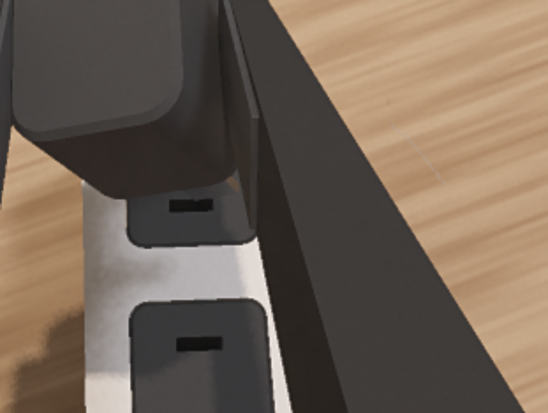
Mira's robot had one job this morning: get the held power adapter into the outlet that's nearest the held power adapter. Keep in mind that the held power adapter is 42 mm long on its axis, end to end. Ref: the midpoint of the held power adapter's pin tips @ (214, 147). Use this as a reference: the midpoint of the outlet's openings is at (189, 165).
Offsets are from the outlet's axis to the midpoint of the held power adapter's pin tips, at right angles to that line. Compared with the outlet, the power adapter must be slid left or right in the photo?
Left

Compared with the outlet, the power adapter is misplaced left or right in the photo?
Right

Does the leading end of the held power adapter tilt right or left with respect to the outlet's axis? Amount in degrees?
right, 22 deg

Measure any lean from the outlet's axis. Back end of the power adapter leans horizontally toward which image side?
Left

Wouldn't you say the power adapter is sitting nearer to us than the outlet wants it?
Yes

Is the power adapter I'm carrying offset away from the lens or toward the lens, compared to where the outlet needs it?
It's offset toward the lens.

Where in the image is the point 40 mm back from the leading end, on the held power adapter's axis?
(98, 32)

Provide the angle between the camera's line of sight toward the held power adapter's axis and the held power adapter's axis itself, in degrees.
26 deg

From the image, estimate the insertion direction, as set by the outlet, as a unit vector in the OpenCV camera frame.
[-0.01, 0.45, 0.89]

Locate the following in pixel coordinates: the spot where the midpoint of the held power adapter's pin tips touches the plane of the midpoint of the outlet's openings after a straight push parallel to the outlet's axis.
(205, 200)
